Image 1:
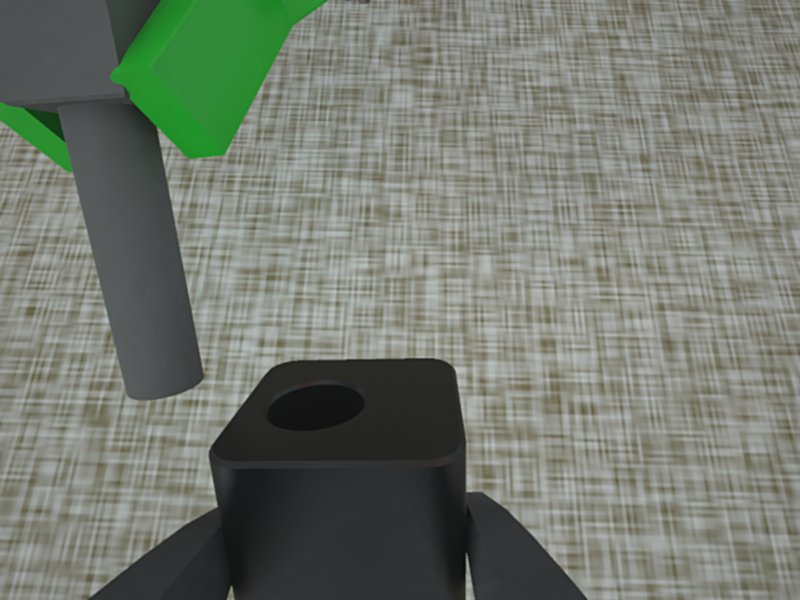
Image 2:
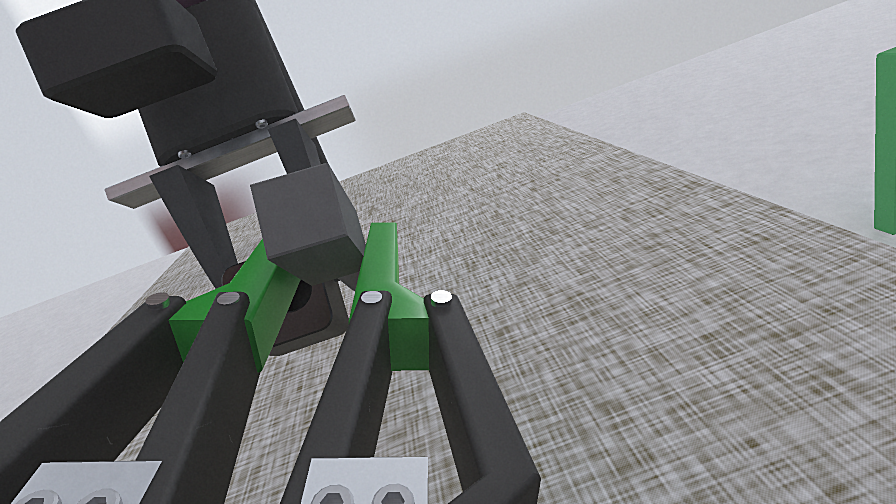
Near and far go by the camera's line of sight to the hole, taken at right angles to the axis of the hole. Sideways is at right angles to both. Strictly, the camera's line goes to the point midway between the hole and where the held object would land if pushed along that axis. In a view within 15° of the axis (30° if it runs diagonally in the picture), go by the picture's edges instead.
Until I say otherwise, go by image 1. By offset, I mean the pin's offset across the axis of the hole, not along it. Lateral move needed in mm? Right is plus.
23.8 mm
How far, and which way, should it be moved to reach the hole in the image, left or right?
23.8 mm right
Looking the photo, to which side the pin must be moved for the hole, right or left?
Right
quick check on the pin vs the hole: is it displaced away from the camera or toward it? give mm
away from the camera, 15.8 mm
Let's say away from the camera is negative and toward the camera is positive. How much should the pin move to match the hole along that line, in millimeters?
+15.8 mm
